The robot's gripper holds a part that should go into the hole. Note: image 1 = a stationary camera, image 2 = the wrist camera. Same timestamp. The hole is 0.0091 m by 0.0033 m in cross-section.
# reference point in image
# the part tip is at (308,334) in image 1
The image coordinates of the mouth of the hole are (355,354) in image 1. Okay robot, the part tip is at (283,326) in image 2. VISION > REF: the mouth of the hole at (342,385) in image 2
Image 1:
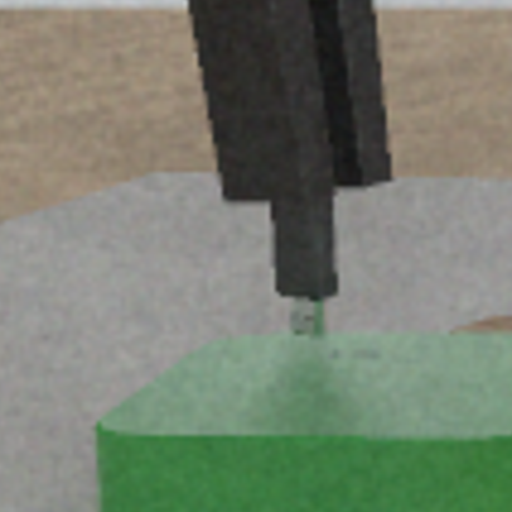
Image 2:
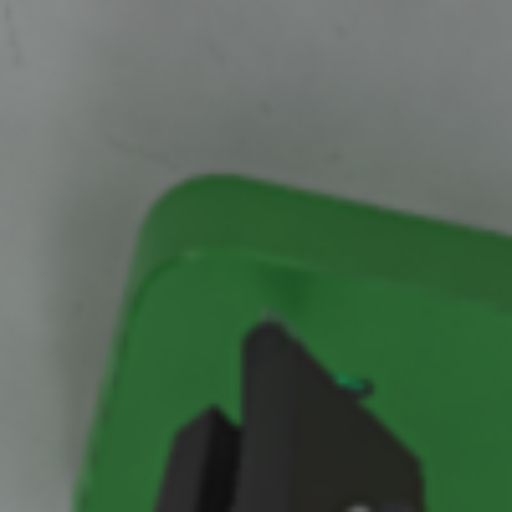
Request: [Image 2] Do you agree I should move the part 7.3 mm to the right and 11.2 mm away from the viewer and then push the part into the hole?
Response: No. Turn the part 32.5° anticlockwise, as seen from its tail end. Then make that move, and push it straight in.
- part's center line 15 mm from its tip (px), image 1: (304,250)
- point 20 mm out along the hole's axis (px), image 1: (349,239)
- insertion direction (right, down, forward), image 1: [0.04, 1.00, 0.04]
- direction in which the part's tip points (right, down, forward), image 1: [0.05, 1.00, 0.05]
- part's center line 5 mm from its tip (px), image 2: (284,347)
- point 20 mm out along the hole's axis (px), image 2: (351,474)
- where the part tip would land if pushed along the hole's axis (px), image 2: (282,320)
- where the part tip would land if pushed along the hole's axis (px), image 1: (309,343)
